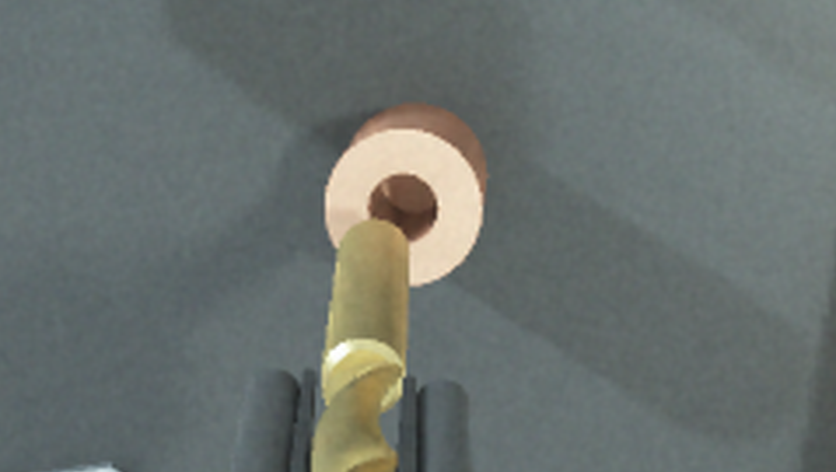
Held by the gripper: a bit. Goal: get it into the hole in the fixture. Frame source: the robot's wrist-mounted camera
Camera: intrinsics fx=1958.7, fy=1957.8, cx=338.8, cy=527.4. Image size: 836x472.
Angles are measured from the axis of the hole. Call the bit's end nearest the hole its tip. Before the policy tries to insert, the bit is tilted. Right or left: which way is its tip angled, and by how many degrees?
Left, 3 degrees

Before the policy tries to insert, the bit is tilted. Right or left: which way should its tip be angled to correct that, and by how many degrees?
Right, 3 degrees

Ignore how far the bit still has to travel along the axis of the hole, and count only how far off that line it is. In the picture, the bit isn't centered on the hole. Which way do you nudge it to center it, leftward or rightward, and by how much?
Rightward, 2.1 mm

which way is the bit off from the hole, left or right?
left

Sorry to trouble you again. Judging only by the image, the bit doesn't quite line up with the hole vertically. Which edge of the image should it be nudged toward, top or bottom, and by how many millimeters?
Top, 2.3 mm

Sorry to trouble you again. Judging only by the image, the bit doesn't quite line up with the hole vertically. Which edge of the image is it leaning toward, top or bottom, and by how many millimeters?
Bottom, 2.3 mm

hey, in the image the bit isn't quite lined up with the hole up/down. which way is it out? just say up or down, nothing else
down

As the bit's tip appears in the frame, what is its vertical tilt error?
Tip tilted up

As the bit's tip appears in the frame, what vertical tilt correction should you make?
Tip tilted down

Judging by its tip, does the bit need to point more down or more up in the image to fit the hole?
down
